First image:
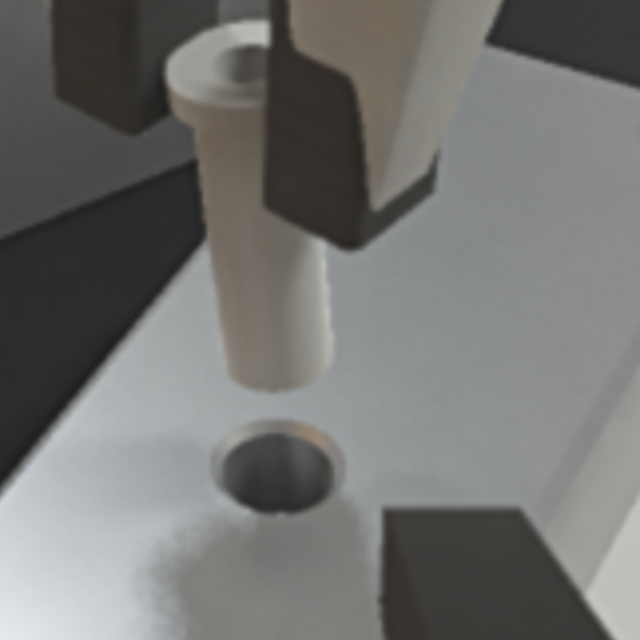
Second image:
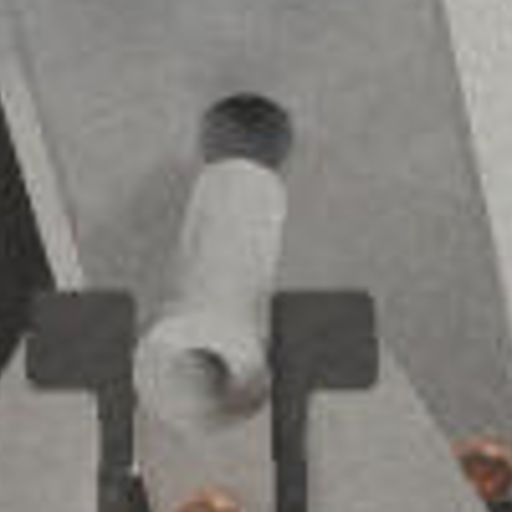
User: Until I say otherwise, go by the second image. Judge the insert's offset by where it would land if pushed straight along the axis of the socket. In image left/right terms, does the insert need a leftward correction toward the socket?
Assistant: No
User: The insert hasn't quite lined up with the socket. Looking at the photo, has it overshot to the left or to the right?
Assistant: It has overshot to the left.
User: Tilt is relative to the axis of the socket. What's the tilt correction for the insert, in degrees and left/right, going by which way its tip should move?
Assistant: 8° left
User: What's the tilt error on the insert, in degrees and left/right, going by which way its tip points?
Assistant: 8° right
